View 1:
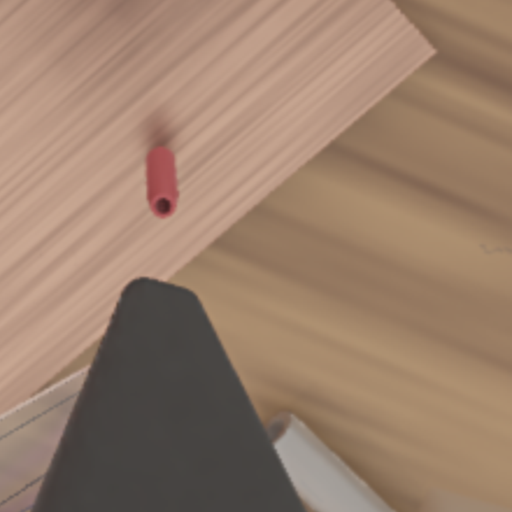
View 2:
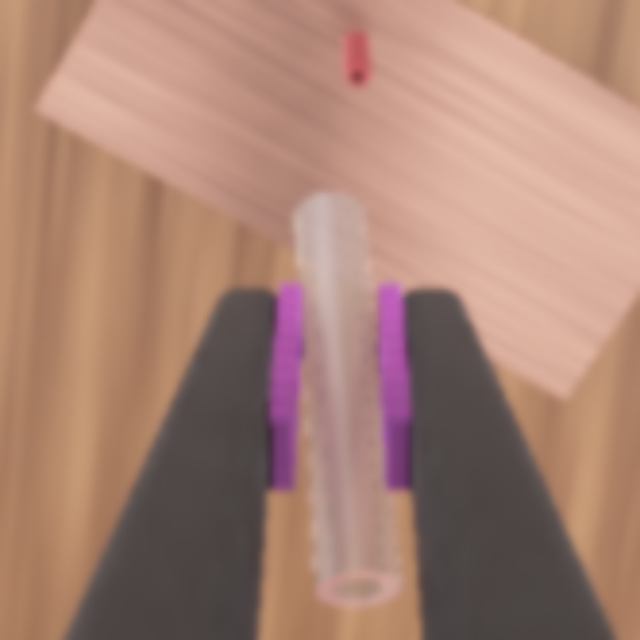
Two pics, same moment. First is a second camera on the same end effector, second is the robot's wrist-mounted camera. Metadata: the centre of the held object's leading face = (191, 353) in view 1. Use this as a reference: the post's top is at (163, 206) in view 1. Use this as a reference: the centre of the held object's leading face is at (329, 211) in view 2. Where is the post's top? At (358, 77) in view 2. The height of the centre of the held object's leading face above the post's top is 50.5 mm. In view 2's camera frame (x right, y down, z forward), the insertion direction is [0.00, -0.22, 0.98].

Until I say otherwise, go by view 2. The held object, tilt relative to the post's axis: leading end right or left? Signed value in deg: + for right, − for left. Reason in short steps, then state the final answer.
Leading end at (329, 211)
30 mm back along its center line: (349, 466)
If it were straight, that would be at (327, 342)
The difference has a component of 20.0 px right
At about 10.56 px/mm, that's 20.0 / 10.56 = 1.9 mm
Its tail end leans asin(1.9 / 30) = 4° that way, so its leading end points left
=> -4
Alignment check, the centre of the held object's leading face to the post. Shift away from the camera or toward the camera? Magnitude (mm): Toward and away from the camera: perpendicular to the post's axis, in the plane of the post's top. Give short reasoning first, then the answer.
View 2: leading end at (329, 211), post at (358, 77)
View 1: leading end at (191, 353), post at (163, 206)
Let g be the gap along the axis, d the offset away from view 2's camera, and s the offset to the right in view 2
s ≈ -3.9 mm
In view 2 it looks 14.9 mm out along the axis: 0.31 g + 0.95 d + 0.03 s = 14.9
In view 1 it looks 14.5 mm out along the axis: 0.35 g - 0.32 d + 0.88 s = 14.5
Solving: g = 50.6 mm, d = -0.7 mm
=> away, 0.7 mm
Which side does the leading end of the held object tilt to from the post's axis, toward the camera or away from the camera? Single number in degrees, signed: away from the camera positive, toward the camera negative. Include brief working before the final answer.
Leading end at (329, 211)
30 mm back along its center line: (349, 466)
If it were straight, that would be at (327, 342)
The difference has a component of 148.8 px away from the camera
At about 9.57 px/mm, that's 148.8 / 9.57 = 15.5 mm
Its tail end leans asin(15.5 / 30) = 31° that way, so its leading end points toward the camera
=> -31
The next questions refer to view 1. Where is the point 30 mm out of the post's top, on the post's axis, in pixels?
(169, 301)
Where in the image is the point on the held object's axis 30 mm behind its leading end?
(18, 459)
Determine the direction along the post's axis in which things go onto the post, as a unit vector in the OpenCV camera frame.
[0.00, -0.22, 0.98]
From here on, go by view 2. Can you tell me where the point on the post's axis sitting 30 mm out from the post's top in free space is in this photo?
(361, 150)
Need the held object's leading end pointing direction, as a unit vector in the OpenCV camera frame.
[-0.07, -0.69, 0.72]
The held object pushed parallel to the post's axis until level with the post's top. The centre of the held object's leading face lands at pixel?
(331, 73)
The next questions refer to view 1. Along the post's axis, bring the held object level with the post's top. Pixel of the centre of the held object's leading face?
(176, 180)
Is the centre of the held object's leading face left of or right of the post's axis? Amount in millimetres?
right, 1.9 mm
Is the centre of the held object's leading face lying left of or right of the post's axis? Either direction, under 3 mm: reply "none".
none
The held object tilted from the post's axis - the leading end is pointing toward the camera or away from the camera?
away
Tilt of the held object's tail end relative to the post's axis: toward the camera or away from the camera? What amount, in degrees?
toward, 8°
